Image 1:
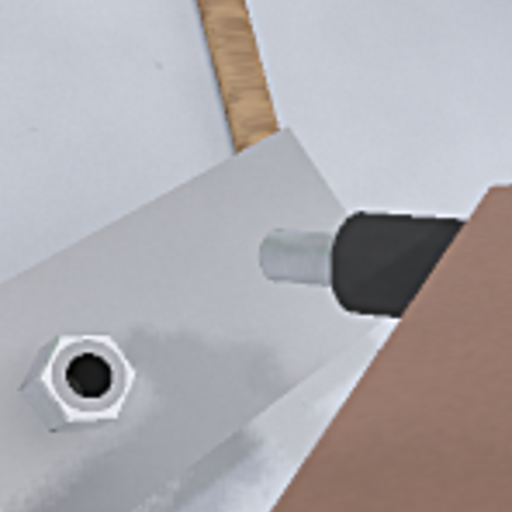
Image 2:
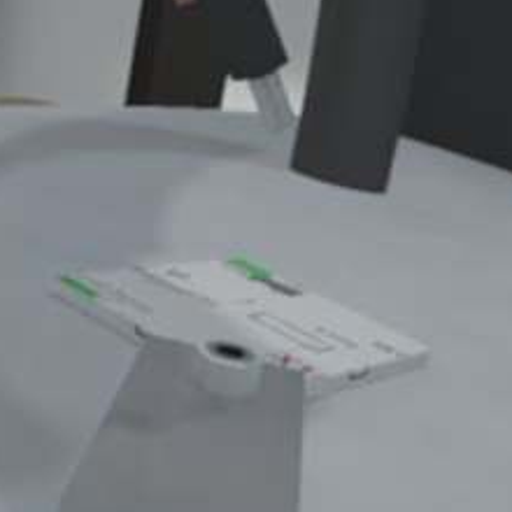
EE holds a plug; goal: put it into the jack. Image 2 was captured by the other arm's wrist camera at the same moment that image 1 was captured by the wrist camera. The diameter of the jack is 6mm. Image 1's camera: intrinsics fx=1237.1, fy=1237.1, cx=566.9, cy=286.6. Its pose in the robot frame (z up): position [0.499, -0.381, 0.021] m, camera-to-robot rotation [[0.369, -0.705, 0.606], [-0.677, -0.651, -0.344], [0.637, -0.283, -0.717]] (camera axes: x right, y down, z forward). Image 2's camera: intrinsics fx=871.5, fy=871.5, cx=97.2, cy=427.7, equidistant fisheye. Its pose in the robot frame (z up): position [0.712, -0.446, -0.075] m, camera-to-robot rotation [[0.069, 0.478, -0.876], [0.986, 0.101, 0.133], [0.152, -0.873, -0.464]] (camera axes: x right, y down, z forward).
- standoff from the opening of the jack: 43 mm
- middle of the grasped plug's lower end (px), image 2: (282, 128)
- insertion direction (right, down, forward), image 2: [-0.15, 0.87, 0.46]
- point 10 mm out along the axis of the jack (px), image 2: (241, 302)
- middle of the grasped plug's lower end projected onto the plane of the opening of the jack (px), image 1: (114, 355)
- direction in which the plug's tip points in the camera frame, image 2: [0.40, 0.77, 0.49]

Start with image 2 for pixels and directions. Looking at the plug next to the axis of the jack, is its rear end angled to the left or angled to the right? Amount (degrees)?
30 degrees left

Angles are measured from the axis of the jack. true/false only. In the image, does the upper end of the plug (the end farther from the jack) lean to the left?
true
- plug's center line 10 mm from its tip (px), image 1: (350, 261)
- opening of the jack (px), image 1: (89, 375)

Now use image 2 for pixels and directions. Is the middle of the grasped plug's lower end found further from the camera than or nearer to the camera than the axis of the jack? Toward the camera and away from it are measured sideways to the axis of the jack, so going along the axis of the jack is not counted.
nearer

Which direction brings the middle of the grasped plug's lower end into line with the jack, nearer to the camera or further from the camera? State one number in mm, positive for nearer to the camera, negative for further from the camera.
-4
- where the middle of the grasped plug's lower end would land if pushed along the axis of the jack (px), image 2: (230, 360)
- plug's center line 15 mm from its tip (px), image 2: (251, 47)
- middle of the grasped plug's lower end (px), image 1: (269, 254)
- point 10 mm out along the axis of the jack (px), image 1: (119, 356)

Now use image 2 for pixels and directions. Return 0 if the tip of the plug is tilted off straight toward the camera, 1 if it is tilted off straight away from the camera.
1

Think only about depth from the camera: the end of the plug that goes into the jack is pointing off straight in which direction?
Away from the camera
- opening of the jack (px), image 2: (230, 351)
